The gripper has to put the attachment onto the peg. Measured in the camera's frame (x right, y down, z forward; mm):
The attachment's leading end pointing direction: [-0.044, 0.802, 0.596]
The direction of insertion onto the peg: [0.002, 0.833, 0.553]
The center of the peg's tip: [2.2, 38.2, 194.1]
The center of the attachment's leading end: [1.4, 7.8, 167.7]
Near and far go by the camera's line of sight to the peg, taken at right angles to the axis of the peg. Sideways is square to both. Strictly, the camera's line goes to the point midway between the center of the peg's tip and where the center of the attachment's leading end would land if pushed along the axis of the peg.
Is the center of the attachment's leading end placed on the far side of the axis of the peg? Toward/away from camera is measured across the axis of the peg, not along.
No

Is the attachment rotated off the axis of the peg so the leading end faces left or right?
Left

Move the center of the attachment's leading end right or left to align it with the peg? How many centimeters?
Right, 0.07 cm

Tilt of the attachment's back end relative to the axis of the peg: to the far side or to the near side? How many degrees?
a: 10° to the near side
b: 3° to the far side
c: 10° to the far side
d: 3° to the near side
d
